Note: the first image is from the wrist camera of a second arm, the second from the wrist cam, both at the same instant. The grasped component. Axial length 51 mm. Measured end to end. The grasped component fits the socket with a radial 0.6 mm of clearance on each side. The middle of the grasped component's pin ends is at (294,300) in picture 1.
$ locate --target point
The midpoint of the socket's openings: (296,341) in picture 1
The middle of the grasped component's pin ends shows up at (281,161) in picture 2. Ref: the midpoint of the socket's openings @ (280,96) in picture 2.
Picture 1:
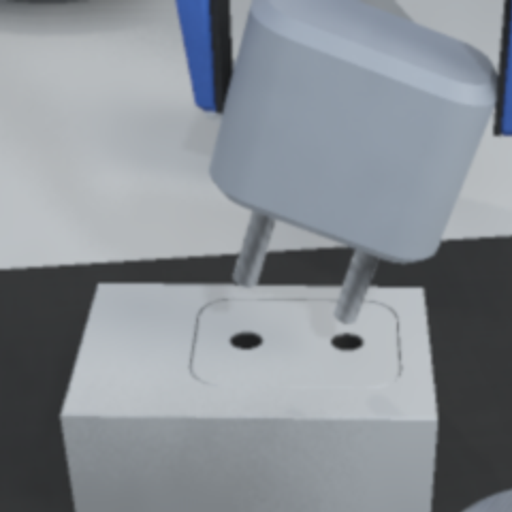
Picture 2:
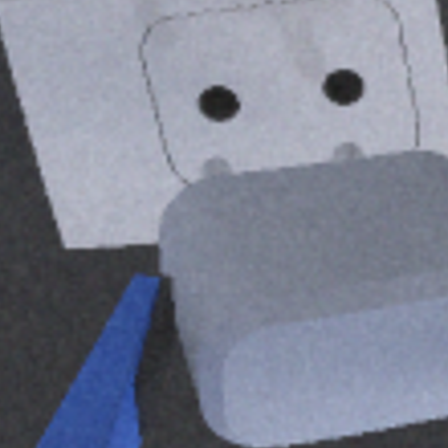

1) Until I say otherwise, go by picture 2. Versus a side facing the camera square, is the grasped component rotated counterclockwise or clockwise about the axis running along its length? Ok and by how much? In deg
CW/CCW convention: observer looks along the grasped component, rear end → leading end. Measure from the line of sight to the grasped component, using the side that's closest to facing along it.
21° clockwise
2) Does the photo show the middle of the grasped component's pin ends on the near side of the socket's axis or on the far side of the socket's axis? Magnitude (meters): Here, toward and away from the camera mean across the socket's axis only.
0.0048 m to the far side
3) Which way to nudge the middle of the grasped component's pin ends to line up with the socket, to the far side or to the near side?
near side
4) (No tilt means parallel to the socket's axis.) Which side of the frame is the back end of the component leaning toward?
Right
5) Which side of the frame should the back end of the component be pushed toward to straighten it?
Left
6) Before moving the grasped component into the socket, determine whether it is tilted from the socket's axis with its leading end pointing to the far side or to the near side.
far side
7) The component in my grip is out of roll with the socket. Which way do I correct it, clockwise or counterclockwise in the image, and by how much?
Counterclockwise, by 10°.
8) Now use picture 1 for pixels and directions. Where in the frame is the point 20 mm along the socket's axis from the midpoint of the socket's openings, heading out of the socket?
(296,245)
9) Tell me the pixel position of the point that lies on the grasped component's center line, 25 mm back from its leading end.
(334,178)
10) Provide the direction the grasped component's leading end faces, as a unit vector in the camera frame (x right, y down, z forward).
[-0.31, 0.71, 0.63]
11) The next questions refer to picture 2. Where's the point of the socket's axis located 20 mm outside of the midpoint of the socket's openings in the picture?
(272,161)
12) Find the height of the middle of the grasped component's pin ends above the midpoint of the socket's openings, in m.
0.0116
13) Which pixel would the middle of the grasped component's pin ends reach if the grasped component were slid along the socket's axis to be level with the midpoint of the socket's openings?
(285,124)
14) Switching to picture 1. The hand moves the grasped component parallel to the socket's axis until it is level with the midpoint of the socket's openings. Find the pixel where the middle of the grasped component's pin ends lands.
(294,355)
